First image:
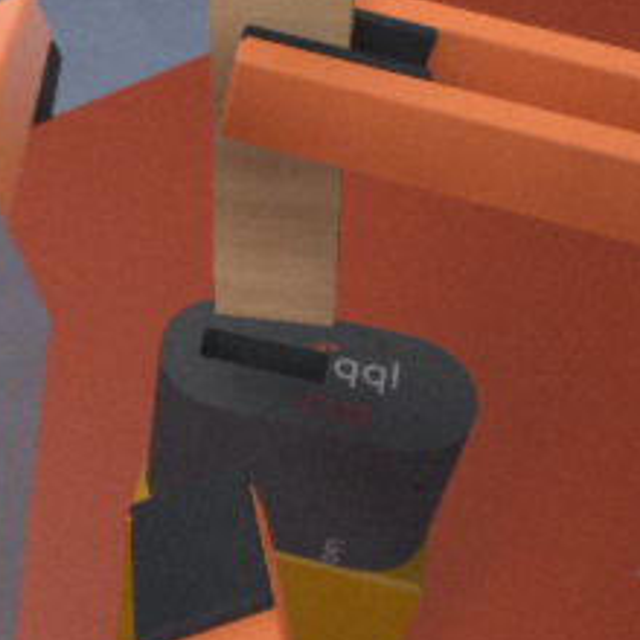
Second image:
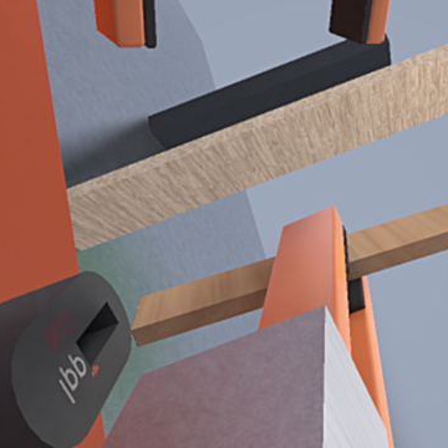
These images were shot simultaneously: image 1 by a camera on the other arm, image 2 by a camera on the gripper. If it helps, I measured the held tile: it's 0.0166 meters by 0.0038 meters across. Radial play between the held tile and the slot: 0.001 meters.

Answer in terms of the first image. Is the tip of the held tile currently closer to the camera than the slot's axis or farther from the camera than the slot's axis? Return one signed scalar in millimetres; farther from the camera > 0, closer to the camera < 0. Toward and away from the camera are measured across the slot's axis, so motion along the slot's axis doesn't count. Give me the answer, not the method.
0.6

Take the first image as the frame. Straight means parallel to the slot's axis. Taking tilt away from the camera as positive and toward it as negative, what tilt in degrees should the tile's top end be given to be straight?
-6°

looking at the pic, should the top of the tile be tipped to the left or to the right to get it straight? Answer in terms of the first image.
right

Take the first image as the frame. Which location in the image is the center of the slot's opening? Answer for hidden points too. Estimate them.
[264, 354]

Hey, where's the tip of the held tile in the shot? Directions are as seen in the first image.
[275, 312]

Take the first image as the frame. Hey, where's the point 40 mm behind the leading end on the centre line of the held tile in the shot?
[280, 61]

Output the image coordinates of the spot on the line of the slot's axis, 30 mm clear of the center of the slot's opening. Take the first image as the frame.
[295, 205]

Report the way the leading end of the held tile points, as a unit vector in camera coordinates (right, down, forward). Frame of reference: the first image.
[0.08, 0.78, 0.62]

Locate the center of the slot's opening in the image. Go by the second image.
[99, 331]

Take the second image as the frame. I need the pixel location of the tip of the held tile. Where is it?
[139, 320]

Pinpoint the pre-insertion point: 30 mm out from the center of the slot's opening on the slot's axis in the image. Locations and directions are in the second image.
[233, 283]

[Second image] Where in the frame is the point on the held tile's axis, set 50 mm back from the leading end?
[367, 250]

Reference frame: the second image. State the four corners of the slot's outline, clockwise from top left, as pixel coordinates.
[106, 301], [119, 323], [90, 367], [75, 342]

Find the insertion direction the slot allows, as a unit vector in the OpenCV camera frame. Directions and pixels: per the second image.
[-0.94, 0.34, 0.06]

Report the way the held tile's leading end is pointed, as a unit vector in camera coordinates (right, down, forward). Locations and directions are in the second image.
[-0.95, 0.29, -0.11]

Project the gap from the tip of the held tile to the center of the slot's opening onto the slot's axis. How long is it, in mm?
8.8 mm

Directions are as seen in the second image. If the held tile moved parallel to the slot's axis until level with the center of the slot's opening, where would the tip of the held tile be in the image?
[100, 334]

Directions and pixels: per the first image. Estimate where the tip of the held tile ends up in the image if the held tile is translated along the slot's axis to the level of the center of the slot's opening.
[266, 352]
